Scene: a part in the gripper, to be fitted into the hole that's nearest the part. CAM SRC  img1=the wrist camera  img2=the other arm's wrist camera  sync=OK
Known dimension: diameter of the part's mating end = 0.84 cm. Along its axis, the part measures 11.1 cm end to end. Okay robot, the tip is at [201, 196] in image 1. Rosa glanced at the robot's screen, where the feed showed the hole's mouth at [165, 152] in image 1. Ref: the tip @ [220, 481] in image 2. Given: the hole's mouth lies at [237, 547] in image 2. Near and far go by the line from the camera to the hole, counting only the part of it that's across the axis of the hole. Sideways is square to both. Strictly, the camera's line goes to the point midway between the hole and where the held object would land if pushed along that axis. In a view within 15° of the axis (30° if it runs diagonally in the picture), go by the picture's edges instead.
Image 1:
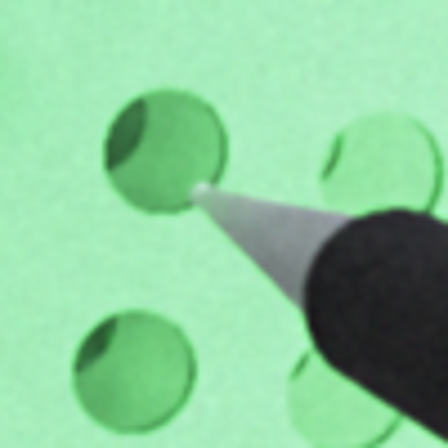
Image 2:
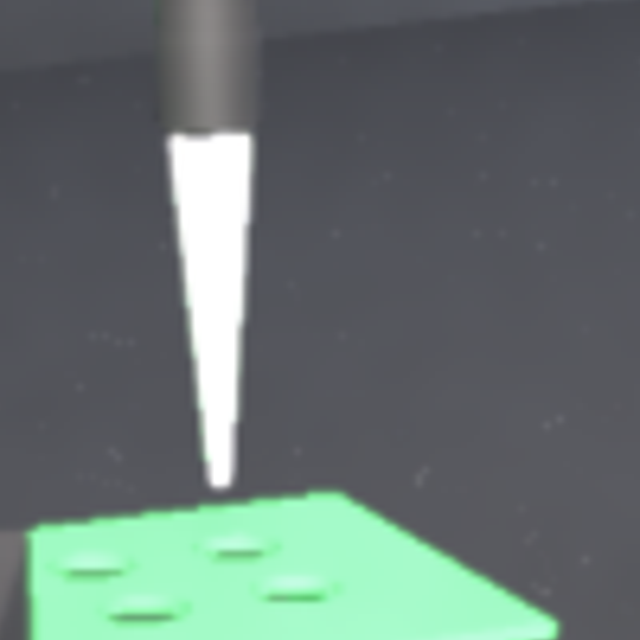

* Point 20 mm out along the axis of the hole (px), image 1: [259, 193]
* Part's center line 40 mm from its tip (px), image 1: [410, 307]
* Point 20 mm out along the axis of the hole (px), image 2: [235, 363]
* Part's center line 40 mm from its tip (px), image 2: [208, 101]
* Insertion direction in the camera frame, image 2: [0.00, 0.99, 0.17]
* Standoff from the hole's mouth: 7.6 mm
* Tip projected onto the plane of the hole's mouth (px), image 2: [221, 551]
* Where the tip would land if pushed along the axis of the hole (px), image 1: [168, 180]
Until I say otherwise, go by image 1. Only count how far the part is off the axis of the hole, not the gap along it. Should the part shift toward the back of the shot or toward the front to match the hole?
Toward the front
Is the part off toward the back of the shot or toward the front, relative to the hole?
Toward the back
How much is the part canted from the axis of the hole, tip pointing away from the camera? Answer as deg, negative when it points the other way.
+2
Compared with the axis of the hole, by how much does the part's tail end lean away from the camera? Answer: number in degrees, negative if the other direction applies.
-2
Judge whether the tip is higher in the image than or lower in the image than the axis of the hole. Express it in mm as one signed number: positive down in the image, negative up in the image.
+1.8
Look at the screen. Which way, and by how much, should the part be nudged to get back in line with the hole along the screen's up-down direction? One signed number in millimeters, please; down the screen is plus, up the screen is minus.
-1.8 mm
